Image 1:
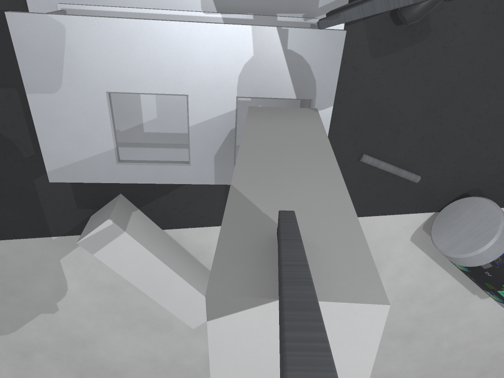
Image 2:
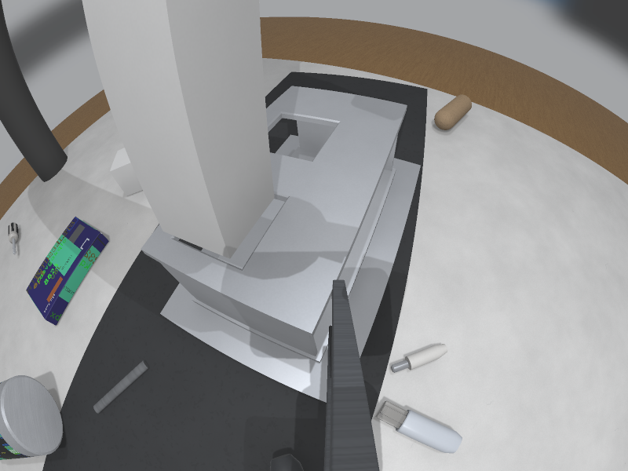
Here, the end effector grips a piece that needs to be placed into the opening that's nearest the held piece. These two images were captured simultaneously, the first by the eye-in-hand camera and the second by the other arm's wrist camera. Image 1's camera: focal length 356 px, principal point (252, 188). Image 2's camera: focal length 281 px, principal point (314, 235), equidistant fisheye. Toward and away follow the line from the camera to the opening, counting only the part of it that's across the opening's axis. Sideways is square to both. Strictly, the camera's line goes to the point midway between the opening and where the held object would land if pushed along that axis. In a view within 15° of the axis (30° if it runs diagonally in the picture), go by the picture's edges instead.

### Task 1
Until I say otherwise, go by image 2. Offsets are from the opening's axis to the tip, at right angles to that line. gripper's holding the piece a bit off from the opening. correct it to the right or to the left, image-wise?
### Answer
to the right
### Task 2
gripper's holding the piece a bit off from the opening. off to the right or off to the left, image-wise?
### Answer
to the left
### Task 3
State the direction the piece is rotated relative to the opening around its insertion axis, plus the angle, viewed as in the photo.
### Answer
counterclockwise, 2°
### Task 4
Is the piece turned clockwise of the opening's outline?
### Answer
No.
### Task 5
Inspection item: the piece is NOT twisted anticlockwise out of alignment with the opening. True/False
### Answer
False
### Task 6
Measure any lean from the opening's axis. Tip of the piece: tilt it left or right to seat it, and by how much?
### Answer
Right by 7°
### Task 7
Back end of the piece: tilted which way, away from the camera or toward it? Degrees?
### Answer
Away from the camera, 3°
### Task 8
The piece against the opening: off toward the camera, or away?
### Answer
toward the camera
